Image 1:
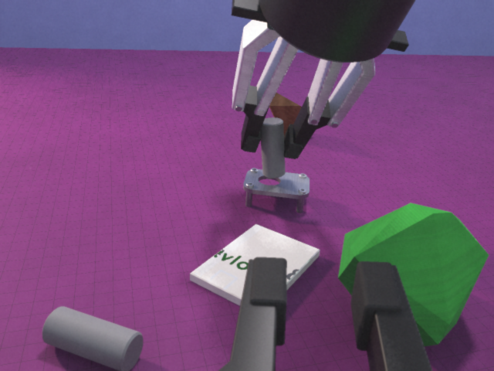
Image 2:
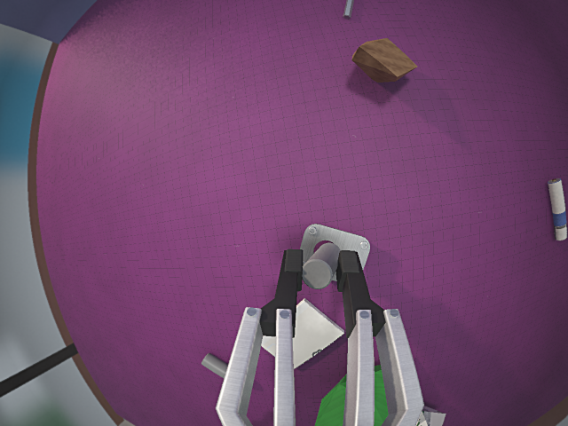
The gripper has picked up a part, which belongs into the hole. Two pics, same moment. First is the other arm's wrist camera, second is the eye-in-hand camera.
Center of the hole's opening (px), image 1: [269, 180]
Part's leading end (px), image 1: [274, 173]
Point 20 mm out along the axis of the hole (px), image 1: [271, 156]
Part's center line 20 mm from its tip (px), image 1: [272, 150]
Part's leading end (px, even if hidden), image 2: [329, 254]
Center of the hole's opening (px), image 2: [325, 252]
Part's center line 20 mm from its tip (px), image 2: [324, 262]
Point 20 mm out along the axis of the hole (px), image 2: [324, 259]
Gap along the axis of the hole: 5.7 mm
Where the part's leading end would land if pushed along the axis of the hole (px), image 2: [329, 252]
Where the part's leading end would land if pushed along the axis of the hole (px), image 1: [273, 180]
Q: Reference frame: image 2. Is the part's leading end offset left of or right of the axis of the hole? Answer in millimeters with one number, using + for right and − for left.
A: 3.2
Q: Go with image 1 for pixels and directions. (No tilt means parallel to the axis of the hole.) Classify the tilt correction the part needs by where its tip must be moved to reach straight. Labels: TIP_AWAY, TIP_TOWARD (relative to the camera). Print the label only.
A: TIP_TOWARD
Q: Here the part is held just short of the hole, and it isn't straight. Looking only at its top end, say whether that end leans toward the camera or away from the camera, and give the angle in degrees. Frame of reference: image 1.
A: Toward the camera, 2°
